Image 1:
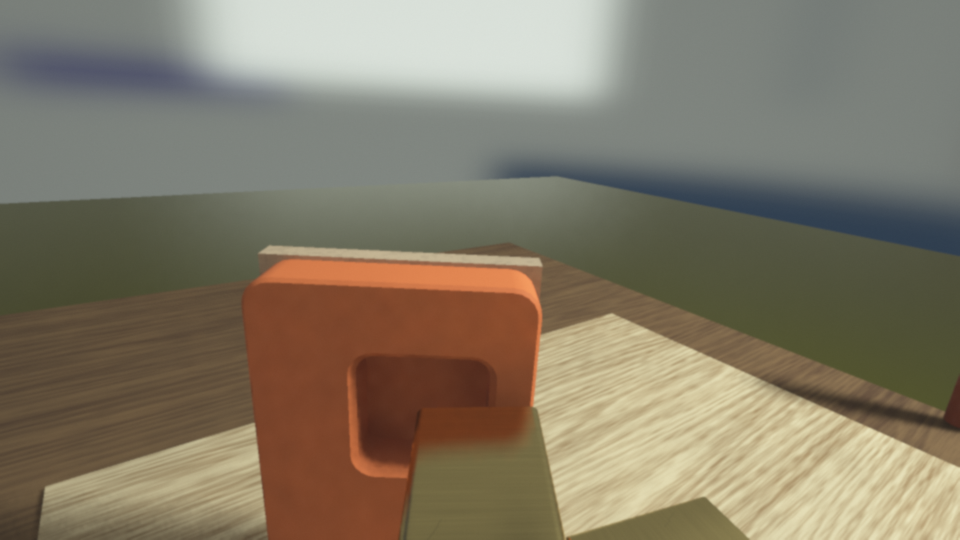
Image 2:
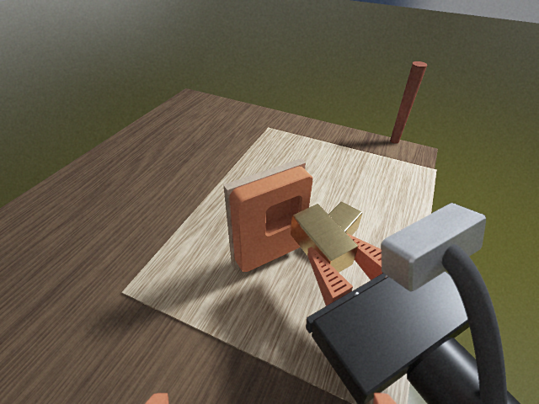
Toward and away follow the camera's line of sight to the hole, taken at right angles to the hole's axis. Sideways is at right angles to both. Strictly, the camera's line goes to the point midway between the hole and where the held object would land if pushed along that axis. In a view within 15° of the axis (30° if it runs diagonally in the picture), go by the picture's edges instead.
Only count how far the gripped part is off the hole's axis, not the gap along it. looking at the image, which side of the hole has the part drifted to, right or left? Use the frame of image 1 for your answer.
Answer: right
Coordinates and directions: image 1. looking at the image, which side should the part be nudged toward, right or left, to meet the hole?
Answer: left
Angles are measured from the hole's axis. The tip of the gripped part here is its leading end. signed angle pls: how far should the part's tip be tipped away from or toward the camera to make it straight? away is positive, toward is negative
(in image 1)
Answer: +3°
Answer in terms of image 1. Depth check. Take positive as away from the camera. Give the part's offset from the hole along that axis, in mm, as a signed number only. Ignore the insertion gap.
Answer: +1
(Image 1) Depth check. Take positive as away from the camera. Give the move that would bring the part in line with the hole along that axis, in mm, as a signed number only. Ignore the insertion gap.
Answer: -1
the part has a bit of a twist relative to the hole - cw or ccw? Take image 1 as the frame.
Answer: ccw
